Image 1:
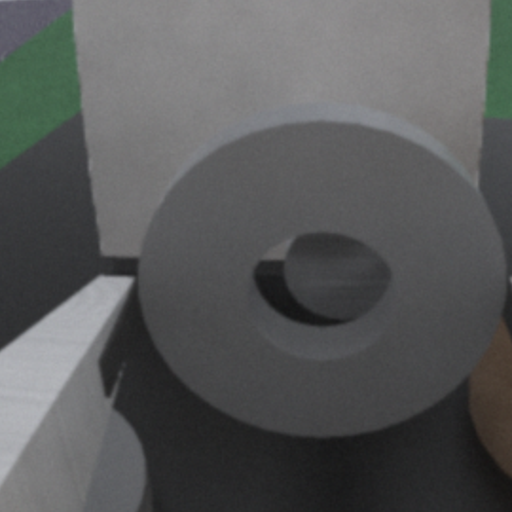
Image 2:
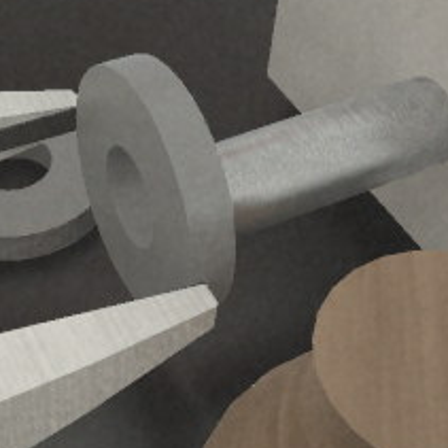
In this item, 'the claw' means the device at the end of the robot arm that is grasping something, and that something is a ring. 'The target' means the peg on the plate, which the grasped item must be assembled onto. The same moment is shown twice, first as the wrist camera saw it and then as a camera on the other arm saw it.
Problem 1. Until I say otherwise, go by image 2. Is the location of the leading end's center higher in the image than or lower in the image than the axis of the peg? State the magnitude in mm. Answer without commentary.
Higher, 5.3 mm
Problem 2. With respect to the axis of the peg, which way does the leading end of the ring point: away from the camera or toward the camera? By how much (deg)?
Away, 2 deg
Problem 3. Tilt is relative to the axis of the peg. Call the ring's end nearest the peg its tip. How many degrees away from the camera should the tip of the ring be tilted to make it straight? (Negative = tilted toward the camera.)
-2°
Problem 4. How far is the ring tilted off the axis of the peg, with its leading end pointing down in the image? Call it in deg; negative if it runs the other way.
+1
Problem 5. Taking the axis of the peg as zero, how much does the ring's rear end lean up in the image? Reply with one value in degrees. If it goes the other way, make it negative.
+1
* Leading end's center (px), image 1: [322, 268]
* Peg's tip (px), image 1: [345, 269]
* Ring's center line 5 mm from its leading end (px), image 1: [322, 284]
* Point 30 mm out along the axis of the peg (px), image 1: [350, 379]
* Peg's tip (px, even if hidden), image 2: [198, 199]
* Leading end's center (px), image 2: [169, 184]
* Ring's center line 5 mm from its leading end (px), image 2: [149, 190]
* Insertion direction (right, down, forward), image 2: [0.92, -0.32, 0.22]
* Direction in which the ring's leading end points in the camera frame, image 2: [0.92, -0.30, 0.25]
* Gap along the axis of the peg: 5.3 mm
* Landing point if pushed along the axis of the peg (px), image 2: [190, 177]
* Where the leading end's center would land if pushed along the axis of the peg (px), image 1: [322, 253]
